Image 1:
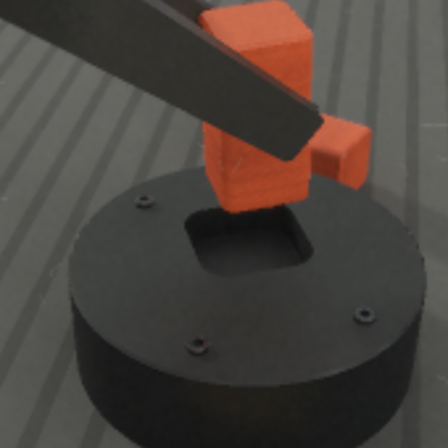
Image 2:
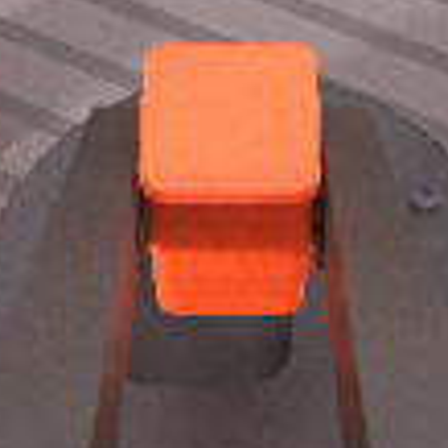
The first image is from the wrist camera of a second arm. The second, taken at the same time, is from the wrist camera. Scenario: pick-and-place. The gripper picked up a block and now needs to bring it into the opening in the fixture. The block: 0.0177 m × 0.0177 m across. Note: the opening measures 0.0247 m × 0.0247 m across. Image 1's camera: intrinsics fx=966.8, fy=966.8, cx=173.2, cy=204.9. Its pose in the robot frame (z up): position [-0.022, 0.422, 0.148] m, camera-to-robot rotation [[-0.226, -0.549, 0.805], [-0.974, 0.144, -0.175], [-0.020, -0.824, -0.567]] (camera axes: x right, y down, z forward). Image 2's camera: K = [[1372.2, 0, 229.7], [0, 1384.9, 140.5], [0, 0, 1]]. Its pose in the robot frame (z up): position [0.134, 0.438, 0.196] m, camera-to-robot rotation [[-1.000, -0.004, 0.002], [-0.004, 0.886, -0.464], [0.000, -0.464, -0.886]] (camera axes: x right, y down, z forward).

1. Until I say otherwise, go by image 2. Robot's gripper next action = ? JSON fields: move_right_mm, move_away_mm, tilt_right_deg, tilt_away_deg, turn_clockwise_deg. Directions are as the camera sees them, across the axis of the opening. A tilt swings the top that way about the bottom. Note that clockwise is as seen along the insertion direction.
{"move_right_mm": -4.2, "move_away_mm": 0.0, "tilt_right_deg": 0, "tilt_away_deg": 2, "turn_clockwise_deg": 0}
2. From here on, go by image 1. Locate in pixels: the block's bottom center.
(255, 185)
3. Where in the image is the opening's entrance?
(247, 236)
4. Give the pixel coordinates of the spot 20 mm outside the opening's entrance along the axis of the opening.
(249, 157)
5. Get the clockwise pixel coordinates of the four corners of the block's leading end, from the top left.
(207, 171), (281, 157), (307, 199), (228, 214)
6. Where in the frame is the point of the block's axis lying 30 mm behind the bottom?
(254, 50)
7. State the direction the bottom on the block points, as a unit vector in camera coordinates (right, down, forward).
[0.06, 0.82, 0.57]
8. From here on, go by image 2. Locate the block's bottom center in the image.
(230, 247)
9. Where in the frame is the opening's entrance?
(198, 295)
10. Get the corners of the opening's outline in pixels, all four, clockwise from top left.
(110, 210), (289, 210), (292, 386), (101, 385)
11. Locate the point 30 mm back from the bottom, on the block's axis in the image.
(230, 142)
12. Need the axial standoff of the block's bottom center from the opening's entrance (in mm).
16.0 mm
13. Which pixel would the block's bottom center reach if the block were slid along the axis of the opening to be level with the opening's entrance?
(230, 294)
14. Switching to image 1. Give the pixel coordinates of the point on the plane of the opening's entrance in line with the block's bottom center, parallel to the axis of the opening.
(253, 247)
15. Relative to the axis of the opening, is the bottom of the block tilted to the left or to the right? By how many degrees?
right, 2°
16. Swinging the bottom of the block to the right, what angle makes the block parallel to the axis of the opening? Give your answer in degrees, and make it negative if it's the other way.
-2
